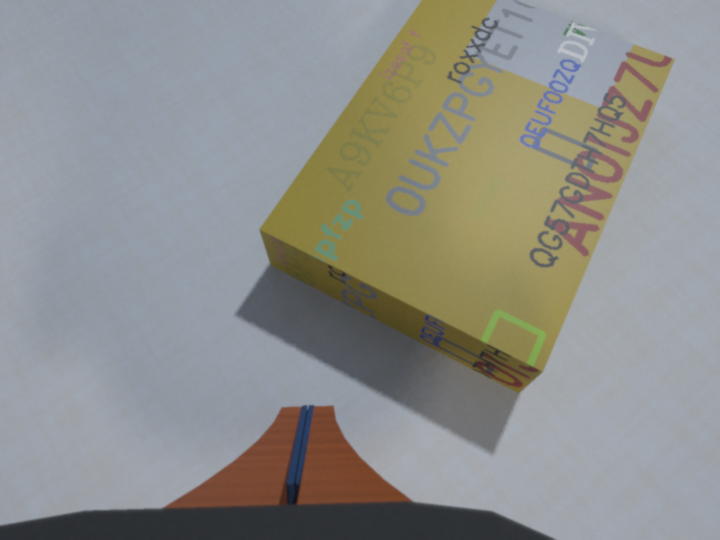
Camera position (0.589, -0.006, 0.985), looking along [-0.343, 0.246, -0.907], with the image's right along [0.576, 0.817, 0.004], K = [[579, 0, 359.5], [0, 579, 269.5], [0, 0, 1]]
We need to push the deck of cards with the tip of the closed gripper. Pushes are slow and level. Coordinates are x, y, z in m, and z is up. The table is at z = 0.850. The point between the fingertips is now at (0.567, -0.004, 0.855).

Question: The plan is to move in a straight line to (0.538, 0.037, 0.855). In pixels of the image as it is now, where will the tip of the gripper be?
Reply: (380, 247)

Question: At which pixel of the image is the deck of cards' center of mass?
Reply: (476, 160)

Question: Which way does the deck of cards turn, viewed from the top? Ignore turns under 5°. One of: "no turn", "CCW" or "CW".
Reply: CW

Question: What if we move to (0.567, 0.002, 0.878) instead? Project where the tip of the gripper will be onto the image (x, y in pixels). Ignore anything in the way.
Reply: (326, 401)
